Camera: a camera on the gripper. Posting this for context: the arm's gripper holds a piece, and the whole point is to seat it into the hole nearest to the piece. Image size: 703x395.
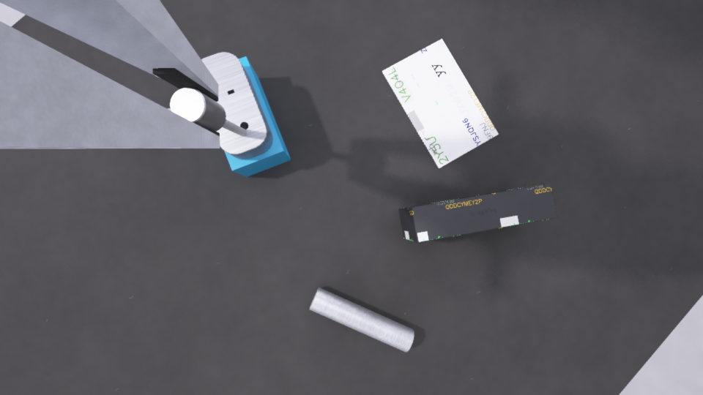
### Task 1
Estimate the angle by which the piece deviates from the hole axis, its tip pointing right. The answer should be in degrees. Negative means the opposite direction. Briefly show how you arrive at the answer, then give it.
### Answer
Tip at (243, 132)
50 mm back along its center line: (199, 111)
If it were straight, that would be at (206, 99)
The difference has a component of 6.6 px left
At about 2.47 px/mm, that's 6.6 / 2.47 = 2.7 mm
Its top leans asin(2.7 / 50) = 3° that way, so its tip points right
Final answer: 3
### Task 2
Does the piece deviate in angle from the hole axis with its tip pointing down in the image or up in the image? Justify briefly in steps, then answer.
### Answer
Tip at (243, 132)
50 mm back along its center line: (199, 111)
If it were straight, that would be at (206, 99)
The difference has a component of 11.4 px down in the image
At about 2.37 px/mm, that's 11.4 / 2.37 = 4.8 mm
Its top leans asin(4.8 / 50) = 6° that way, so its tip points up in the image
Final answer: Up
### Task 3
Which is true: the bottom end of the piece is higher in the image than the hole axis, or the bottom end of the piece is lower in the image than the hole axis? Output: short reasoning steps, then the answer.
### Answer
Tip at (243, 132), hole at (244, 125)
Gap along the axis ≈ 0.4 mm
Pushed straight in, it lands at (243, 132)
Its miss has a component of 7.0 px down in the image
Scale that way ≈ 1.7 px/mm
Offset = 7.0 / 1.7 = 4.1 mm
Final answer: Lower
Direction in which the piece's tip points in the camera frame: [0.00, -0.03, 1.00]
